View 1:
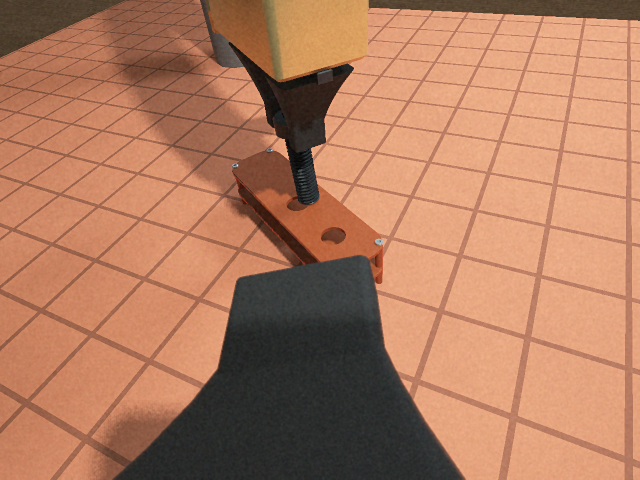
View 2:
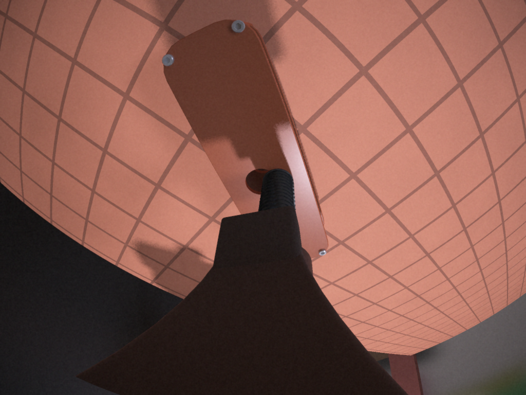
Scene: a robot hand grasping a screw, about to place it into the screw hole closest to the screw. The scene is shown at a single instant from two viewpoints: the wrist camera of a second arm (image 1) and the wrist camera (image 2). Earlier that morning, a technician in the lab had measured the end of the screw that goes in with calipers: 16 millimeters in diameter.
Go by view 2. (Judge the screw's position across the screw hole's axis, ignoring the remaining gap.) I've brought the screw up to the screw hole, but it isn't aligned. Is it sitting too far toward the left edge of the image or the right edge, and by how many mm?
The right edge, 8.5 mm
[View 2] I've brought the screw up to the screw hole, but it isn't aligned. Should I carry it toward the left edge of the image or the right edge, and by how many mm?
The left edge, 8.5 mm
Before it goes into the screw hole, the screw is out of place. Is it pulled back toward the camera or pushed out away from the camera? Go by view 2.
Pulled back
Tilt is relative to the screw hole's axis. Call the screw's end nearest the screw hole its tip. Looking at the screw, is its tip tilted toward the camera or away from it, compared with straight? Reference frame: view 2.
away
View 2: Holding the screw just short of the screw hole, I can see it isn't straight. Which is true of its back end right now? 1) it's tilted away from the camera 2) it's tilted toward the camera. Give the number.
2
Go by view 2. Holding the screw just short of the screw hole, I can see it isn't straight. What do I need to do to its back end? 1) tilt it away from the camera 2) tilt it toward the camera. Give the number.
1
